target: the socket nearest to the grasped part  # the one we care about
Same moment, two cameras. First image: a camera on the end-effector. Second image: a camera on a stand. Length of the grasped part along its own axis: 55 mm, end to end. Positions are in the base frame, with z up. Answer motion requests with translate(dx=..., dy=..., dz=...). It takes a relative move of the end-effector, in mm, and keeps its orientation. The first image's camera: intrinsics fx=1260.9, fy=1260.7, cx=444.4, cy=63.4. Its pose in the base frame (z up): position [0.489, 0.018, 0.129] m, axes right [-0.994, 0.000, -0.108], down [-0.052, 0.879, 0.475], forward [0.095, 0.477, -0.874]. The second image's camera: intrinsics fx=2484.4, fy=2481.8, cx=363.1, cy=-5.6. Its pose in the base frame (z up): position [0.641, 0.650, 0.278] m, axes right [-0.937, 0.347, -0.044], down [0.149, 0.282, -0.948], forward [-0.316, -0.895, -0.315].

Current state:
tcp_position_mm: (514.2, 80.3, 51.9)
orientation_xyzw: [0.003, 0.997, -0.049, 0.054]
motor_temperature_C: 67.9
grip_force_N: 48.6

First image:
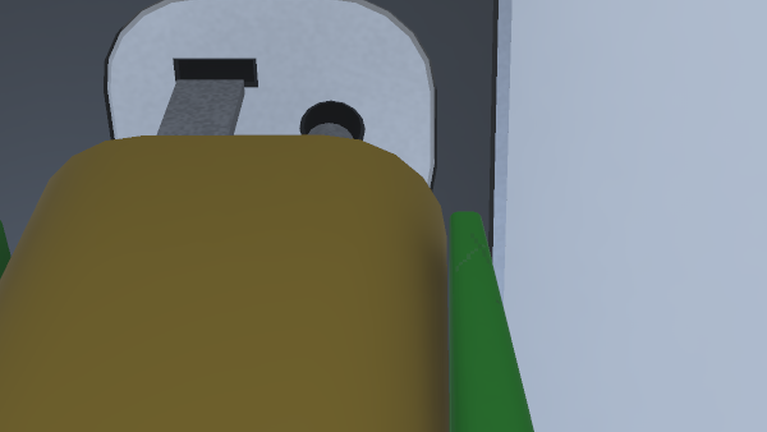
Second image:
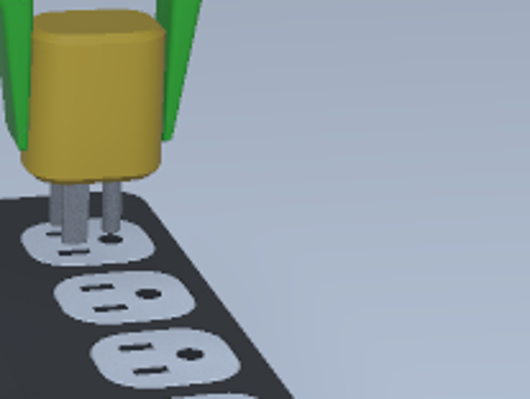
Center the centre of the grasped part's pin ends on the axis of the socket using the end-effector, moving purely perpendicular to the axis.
translate(dx=0.0, dy=0.0, dz=0.0)

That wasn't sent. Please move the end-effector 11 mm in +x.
translate(dx=11.0, dy=0.0, dz=0.0)
